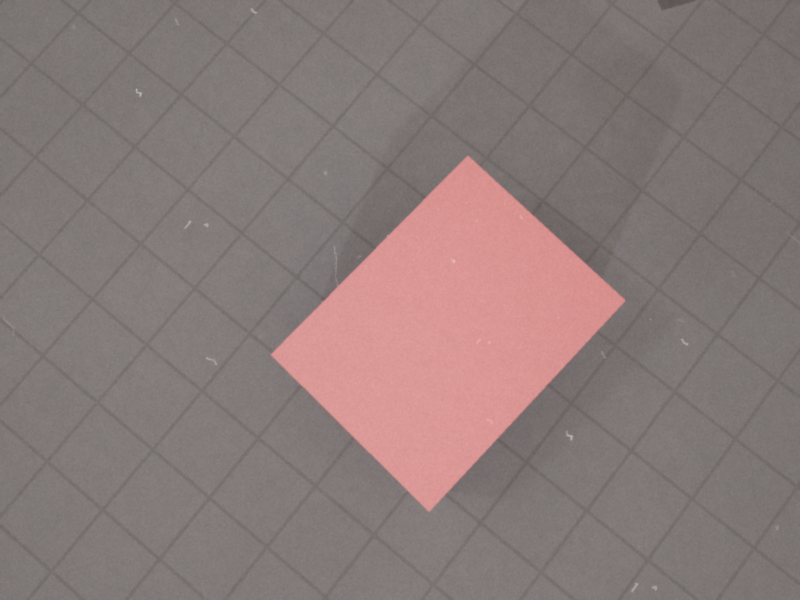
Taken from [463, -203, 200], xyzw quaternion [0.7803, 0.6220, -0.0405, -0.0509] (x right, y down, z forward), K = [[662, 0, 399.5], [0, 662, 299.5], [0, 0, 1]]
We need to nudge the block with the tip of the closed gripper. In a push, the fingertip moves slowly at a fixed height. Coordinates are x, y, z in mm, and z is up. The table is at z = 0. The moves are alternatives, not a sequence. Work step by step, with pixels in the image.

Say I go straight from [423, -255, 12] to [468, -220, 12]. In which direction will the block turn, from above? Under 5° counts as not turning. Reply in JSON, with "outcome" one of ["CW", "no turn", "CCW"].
Center of mass: [444, 333]
Path: [190, 293] to [343, 418]
Looking along the push, its line passes 36 mm right of the center of mass.
Pushing on the right turns it counterclockwise.
Answer: {"outcome": "CCW"}

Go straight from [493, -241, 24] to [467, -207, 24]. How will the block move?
Center of mass: [444, 333]
Path: [282, 534] to [388, 407]
Looking along the push, its line passes 1 mm right of the center of mass.
That leaves almost no lever to turn it.
Answer: It slides along with almost no turn.

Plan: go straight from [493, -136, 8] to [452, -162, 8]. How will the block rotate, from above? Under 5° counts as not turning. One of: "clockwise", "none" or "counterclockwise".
Center of mass: [444, 333]
Path: [653, 437] to [528, 319]
Looking along the push, its line passes 21 mm right of the center of mass.
Pushing on the right turns it counterclockwise.
Answer: counterclockwise
